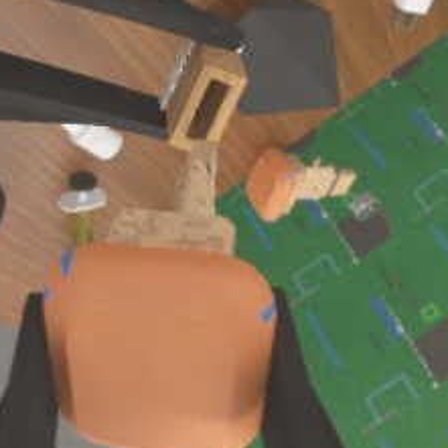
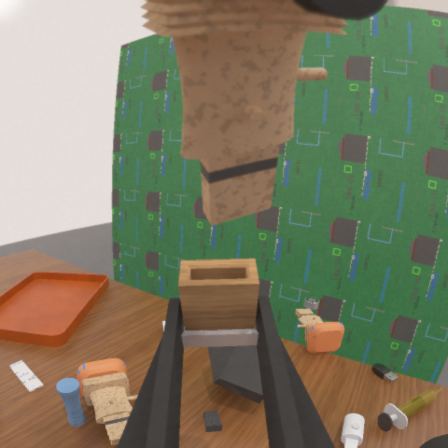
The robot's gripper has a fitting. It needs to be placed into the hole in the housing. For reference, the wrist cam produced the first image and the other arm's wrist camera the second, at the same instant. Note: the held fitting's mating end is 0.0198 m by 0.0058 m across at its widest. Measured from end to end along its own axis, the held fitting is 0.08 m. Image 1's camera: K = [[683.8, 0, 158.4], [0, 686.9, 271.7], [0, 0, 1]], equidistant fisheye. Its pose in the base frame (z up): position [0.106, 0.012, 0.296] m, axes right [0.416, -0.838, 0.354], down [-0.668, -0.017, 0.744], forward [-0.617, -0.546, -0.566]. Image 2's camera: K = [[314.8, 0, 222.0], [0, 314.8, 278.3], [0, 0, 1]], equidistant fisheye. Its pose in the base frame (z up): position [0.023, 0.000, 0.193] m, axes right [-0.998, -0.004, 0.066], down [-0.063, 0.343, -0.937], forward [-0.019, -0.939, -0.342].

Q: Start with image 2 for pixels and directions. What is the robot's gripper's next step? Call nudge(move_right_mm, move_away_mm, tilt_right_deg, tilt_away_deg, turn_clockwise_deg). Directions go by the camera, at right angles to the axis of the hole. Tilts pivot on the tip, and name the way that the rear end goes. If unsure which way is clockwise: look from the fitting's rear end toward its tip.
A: nudge(-6.1, 0.1, -1, 12, 21)
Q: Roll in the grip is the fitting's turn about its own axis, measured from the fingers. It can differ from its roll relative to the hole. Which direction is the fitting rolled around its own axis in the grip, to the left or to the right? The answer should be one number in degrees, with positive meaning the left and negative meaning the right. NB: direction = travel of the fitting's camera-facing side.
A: 0
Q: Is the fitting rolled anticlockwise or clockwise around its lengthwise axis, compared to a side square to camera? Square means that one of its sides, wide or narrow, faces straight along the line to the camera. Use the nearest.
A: Anticlockwise
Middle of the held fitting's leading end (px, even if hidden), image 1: (204, 173)
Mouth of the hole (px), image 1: (207, 112)
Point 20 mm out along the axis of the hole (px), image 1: (213, 145)
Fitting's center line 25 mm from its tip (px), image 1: (192, 221)
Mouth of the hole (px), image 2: (218, 271)
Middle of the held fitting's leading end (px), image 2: (237, 211)
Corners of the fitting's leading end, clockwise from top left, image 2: (205, 213), (260, 198), (268, 208), (212, 225)
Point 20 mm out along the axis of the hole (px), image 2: (217, 223)
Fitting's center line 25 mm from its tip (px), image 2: (240, 139)
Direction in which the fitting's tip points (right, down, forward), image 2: [0.00, 0.57, 0.82]
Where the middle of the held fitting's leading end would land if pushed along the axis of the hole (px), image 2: (235, 271)
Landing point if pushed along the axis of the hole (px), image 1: (198, 129)
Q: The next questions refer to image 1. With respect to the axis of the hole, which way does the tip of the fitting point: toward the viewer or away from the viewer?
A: Away
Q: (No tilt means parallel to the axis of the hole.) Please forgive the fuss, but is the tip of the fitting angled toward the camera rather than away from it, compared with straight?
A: No
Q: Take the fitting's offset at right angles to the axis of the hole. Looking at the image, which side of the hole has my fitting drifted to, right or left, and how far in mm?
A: Left, 4 mm
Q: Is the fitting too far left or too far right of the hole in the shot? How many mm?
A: Left, 4 mm
